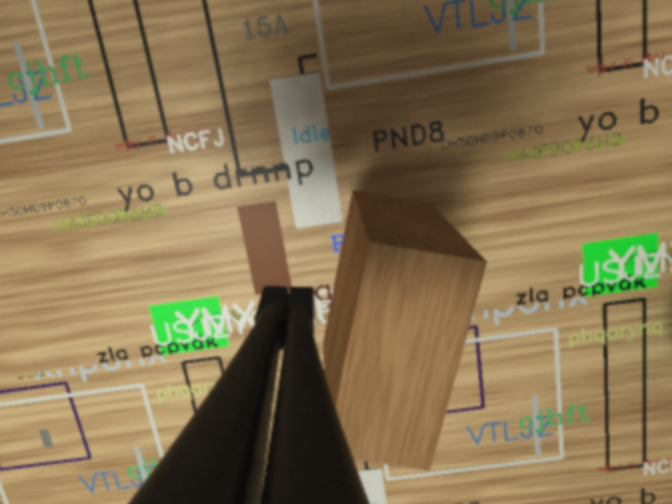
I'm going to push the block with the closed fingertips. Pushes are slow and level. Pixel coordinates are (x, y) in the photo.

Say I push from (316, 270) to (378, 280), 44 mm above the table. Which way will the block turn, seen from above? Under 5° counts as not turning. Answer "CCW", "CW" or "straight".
CW
